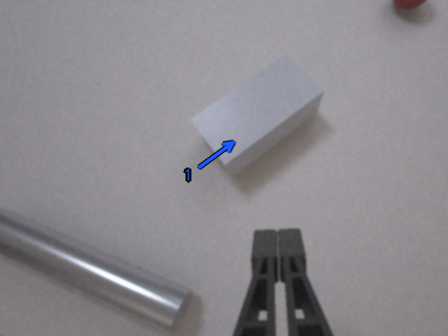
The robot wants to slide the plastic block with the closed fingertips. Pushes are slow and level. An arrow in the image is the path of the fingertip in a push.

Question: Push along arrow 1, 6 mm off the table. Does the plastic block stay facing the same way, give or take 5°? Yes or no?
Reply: Yes
